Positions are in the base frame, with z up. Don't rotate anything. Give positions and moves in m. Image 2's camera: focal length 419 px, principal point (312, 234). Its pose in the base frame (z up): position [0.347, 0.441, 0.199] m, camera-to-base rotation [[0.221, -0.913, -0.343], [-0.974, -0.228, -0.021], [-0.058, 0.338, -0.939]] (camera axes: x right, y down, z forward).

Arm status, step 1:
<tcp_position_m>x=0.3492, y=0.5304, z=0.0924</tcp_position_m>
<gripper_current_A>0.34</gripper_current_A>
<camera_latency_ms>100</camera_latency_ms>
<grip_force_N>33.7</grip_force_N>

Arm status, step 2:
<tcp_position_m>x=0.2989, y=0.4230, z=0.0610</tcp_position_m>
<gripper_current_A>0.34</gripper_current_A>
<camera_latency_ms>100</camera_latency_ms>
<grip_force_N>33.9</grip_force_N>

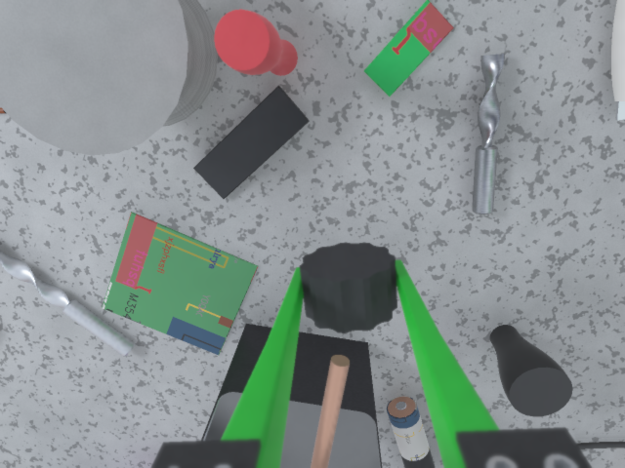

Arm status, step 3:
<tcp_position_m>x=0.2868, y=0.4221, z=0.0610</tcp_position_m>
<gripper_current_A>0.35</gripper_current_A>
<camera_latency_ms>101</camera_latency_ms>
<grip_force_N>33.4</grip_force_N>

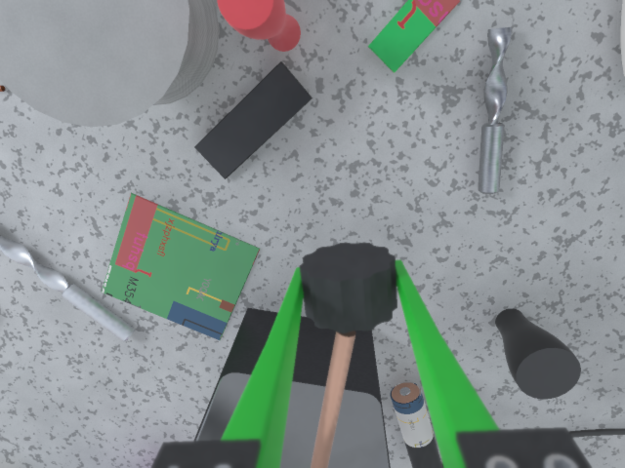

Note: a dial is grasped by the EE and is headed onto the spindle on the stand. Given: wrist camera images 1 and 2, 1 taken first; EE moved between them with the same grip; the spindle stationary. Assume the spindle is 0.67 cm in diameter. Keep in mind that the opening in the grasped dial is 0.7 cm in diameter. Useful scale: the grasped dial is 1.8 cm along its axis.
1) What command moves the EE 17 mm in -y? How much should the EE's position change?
x=0.0000, y=-0.0170, z=0.0000
